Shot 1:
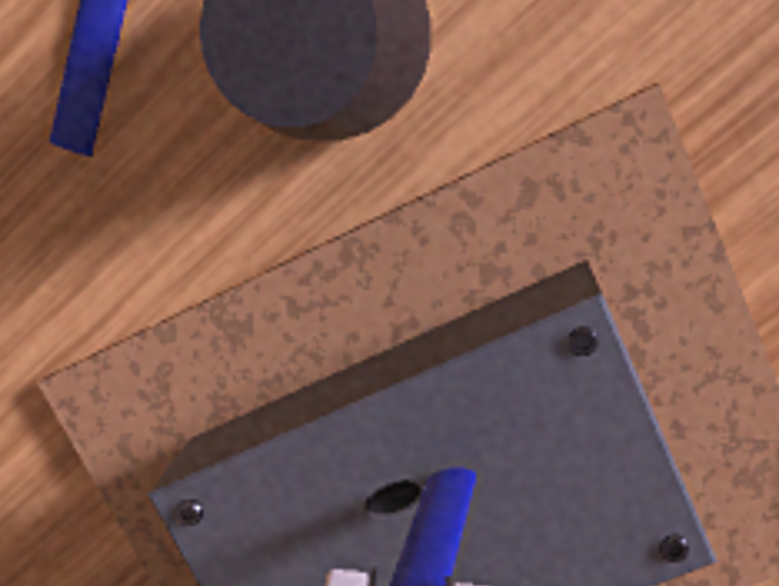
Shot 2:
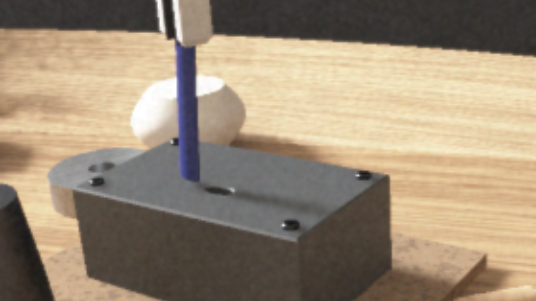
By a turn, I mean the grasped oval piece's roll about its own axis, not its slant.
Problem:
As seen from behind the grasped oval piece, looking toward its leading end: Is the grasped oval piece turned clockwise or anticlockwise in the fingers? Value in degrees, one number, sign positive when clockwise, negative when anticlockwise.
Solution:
-18.1

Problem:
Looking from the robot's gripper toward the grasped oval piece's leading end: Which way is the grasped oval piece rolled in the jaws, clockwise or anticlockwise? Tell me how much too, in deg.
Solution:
18.1° anticlockwise
